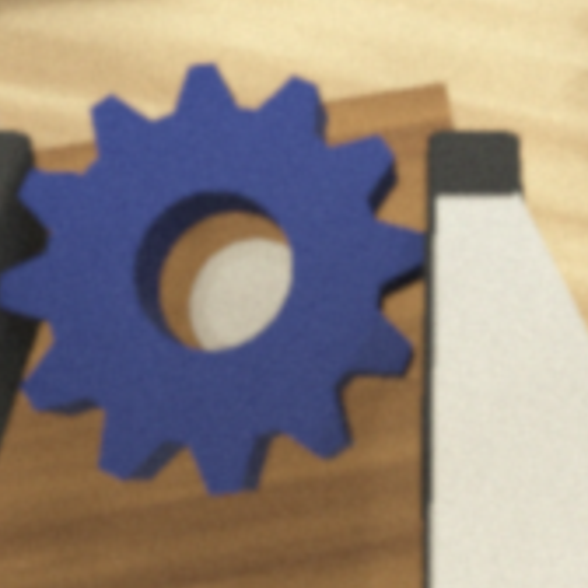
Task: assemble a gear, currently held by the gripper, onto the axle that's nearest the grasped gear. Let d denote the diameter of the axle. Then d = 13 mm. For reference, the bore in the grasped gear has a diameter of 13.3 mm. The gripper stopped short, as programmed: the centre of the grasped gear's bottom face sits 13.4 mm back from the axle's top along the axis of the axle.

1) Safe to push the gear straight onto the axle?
Yes. It's lined up and straight, so push it straight on.
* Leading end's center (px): [233, 285]
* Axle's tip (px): [251, 301]
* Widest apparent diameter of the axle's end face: 94 px
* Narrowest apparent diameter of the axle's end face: 89 px
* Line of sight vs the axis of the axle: 10°
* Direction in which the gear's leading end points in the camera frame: [0.00, 0.32, 0.95]
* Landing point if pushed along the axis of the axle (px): [252, 301]
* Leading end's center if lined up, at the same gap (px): [232, 285]
